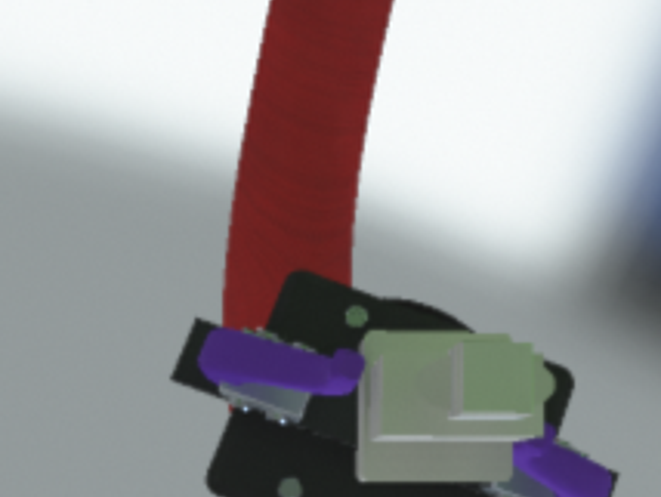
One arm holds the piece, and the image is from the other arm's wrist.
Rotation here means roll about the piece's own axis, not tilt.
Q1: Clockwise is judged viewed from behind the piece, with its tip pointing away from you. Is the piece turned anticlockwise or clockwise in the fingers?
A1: Clockwise

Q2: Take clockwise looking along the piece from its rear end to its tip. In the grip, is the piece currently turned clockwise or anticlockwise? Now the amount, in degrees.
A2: 19.5 degrees clockwise

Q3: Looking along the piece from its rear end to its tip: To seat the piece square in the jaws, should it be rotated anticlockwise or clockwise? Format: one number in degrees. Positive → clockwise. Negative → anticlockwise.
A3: -19.5
